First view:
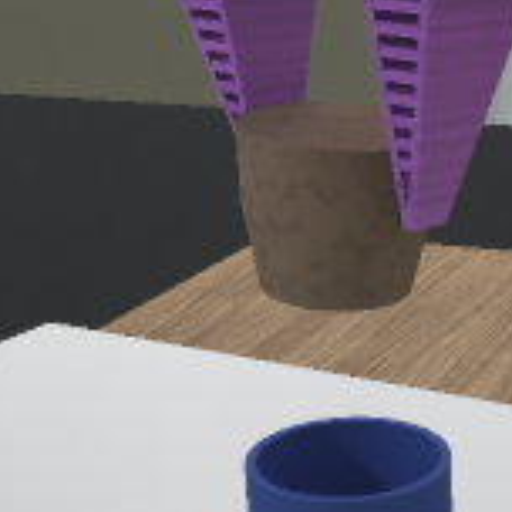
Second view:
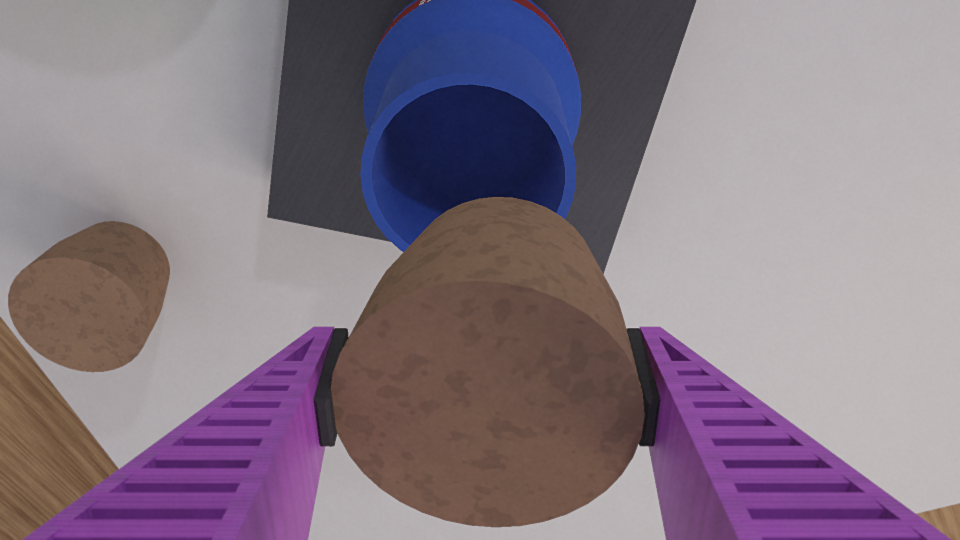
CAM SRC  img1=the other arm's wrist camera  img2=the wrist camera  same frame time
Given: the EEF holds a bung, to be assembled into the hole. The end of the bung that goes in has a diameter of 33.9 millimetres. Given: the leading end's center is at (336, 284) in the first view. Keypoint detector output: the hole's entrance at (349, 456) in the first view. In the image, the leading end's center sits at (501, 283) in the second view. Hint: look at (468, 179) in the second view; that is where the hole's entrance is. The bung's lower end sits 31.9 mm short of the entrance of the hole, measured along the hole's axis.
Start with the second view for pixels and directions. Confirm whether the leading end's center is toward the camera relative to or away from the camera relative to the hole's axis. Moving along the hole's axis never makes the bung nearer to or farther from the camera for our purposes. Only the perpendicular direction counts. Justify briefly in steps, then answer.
The second view: leading end at (501, 283), hole at (468, 179)
The first view: leading end at (336, 284), hole at (349, 456)
Let g be the gap along the axis, d the offset away from the second view's camera, and s the offset to the right in the second view
s ≈ 5.5 mm
In the second view it looks 14.8 mm out along the axis: 0.39 g + 0.92 d - 0.04 s = 14.8
In the first view it looks 31.6 mm out along the axis: 0.91 g + 0.25 d + 0.33 s = 31.6
Solving: g = 32.0 mm, d = 2.8 mm
Answer: away
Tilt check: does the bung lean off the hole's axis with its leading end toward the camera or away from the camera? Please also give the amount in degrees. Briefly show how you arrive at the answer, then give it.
Leading end at (501, 283)
20 mm back along its center line: (491, 365)
If it were straight, that would be at (504, 364)
The difference has a component of 1.6 px away from the camera
At about 6.54 px/mm, that's 1.6 / 6.54 = 0.2 mm
Its rear end leans asin(0.2 / 20) = 1° that way, so its leading end points toward the camera
Answer: toward, 1°
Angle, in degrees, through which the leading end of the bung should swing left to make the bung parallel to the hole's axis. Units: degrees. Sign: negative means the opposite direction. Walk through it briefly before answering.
Leading end at (501, 283)
20 mm back along its center line: (491, 365)
If it were straight, that would be at (504, 364)
The difference has a component of 12.7 px left
At about 8.02 px/mm, that's 12.7 / 8.02 = 1.6 mm
Its rear end leans asin(1.6 / 20) = 5° that way, so its leading end points right
Answer: 5
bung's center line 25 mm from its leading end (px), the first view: (339, 151)
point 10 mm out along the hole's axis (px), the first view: (347, 407)
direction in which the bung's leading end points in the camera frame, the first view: [-0.08, 0.92, 0.39]
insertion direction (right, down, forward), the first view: [-0.01, 0.94, 0.35]
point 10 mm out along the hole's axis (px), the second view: (467, 202)
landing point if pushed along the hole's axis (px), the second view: (499, 194)
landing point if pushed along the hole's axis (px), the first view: (342, 443)
